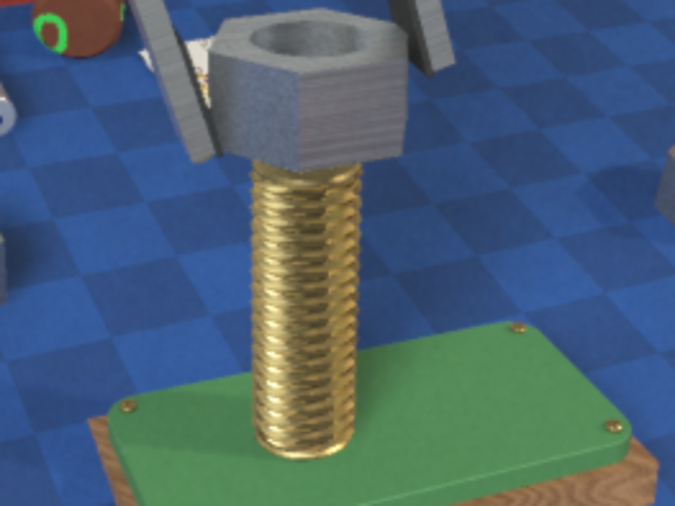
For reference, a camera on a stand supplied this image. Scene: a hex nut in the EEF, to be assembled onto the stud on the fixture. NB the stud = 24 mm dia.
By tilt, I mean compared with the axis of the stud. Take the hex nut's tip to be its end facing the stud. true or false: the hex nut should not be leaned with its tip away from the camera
false
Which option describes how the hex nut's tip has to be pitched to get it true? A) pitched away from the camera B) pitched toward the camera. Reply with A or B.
A
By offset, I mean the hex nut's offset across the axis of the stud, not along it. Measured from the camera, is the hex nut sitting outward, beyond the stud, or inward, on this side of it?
Inward
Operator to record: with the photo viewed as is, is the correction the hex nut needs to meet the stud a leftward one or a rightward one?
Leftward
